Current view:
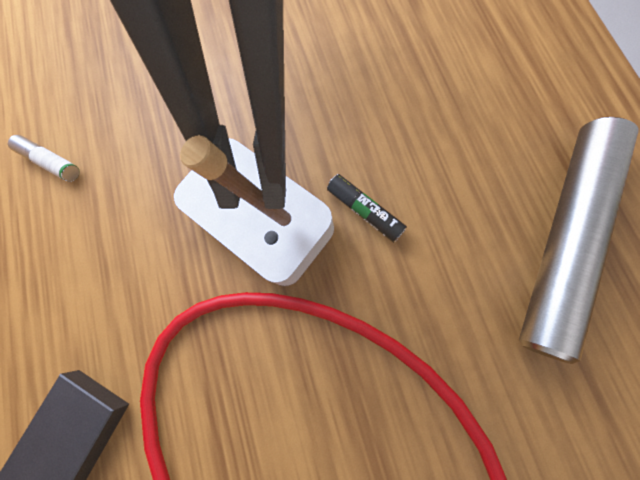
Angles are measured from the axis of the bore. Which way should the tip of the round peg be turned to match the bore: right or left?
Left

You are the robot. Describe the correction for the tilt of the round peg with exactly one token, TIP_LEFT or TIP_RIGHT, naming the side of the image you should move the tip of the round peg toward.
TIP_LEFT

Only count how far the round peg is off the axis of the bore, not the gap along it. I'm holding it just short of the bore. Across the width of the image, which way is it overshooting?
To the right.

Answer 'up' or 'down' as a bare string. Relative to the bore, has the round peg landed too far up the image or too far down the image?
up

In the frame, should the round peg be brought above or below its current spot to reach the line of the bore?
Below

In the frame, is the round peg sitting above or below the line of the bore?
Above
